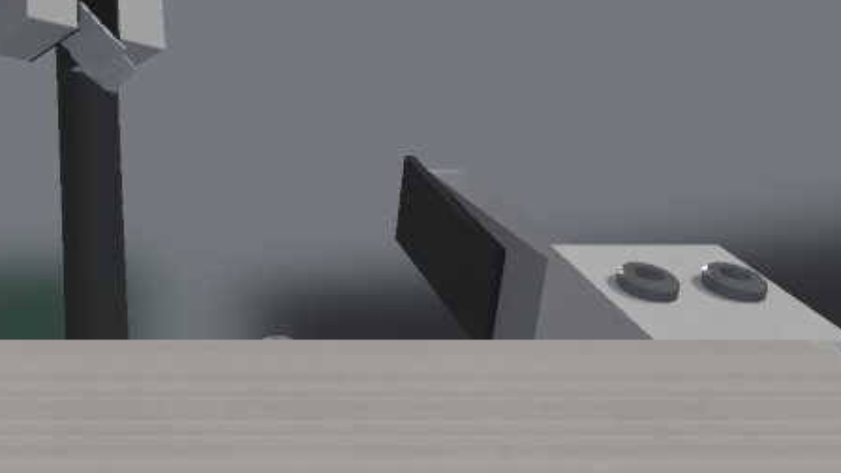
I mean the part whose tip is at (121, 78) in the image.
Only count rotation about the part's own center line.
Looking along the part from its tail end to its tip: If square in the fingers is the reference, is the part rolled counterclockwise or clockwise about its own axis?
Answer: Counterclockwise

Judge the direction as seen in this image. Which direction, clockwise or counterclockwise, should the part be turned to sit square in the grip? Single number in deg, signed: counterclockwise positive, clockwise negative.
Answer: 23.4

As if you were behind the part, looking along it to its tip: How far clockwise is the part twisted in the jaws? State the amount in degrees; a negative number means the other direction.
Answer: -23.4

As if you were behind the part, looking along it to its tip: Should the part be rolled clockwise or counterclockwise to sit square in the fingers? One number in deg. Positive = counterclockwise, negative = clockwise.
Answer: -23.4
